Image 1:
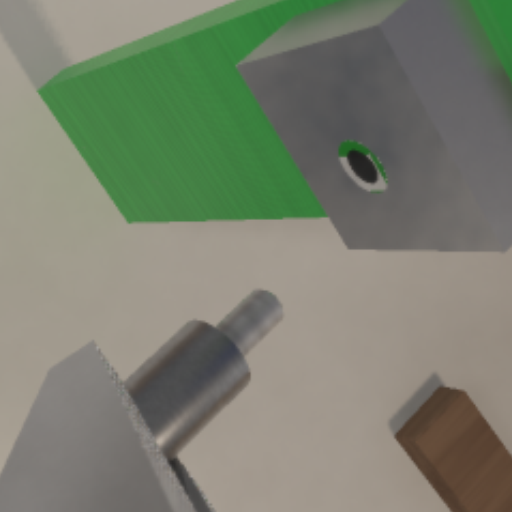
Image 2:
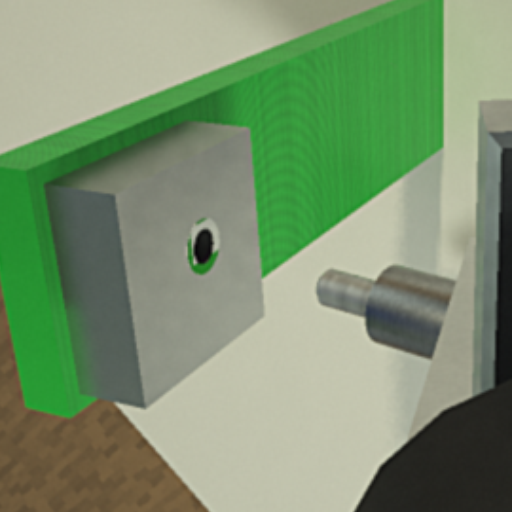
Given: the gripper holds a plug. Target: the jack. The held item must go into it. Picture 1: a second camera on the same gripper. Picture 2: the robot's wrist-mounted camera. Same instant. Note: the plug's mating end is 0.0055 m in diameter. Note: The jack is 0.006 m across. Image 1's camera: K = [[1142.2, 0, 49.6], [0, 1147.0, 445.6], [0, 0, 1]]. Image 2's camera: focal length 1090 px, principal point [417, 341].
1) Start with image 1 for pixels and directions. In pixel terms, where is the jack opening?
[362, 166]
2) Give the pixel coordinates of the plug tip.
[270, 301]
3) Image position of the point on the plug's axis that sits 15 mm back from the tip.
[196, 374]
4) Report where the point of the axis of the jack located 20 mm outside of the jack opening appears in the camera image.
[263, 254]
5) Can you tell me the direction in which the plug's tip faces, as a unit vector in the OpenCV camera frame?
[0.70, -0.65, 0.30]
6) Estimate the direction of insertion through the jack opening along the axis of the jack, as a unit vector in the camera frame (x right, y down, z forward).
[0.74, -0.65, 0.15]
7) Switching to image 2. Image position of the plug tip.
[323, 286]
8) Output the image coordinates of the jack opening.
[203, 246]
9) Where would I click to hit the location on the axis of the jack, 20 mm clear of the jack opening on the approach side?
[313, 264]
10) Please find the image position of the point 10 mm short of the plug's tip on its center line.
[382, 302]
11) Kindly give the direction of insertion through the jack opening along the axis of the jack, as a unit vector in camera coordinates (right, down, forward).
[-0.92, -0.17, 0.36]
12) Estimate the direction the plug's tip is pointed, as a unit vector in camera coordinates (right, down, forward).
[-0.85, -0.25, 0.46]
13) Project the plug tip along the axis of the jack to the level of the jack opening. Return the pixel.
[164, 258]
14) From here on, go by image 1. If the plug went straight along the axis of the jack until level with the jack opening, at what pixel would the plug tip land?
[414, 173]
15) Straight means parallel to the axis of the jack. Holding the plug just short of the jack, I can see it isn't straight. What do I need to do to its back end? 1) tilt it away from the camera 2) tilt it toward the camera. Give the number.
1
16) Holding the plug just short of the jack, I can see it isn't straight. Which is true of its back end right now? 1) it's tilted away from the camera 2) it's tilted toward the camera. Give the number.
2
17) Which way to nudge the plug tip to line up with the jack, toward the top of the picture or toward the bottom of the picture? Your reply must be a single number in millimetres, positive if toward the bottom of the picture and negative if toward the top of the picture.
-6
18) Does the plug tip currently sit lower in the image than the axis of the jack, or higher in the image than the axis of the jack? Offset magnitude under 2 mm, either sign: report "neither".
Lower
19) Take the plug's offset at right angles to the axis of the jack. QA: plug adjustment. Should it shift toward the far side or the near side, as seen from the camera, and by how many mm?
Far side, 9 mm
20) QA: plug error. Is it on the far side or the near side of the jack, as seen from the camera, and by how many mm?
Near side, 9 mm
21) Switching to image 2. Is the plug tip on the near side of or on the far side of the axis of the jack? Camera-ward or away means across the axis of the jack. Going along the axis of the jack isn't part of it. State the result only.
Near side
